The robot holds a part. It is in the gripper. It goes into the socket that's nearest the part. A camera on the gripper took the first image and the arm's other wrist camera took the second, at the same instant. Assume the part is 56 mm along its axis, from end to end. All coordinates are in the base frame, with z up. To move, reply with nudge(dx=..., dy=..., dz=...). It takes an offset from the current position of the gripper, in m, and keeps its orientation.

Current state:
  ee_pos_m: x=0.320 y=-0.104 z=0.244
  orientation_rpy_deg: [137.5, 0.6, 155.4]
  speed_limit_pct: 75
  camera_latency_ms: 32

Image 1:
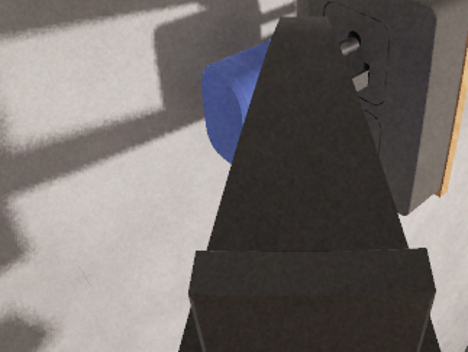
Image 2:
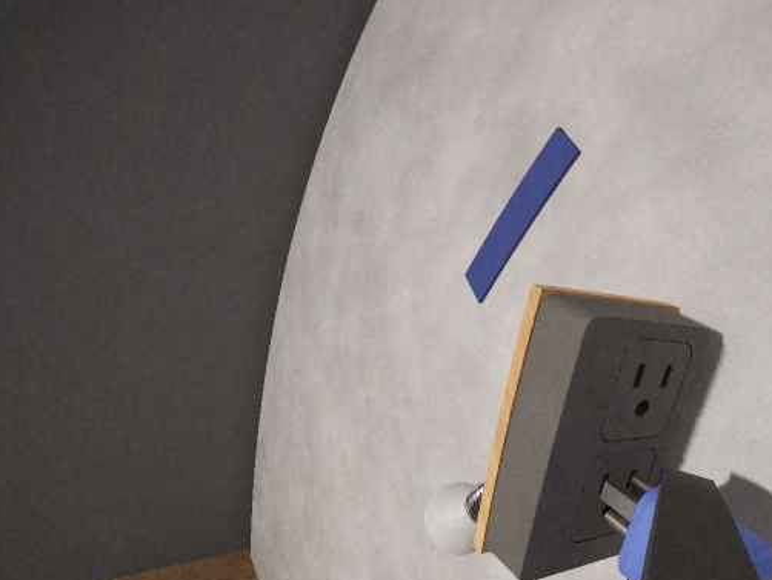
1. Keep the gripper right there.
nudge(dx=0.000, dy=0.000, dz=0.000)
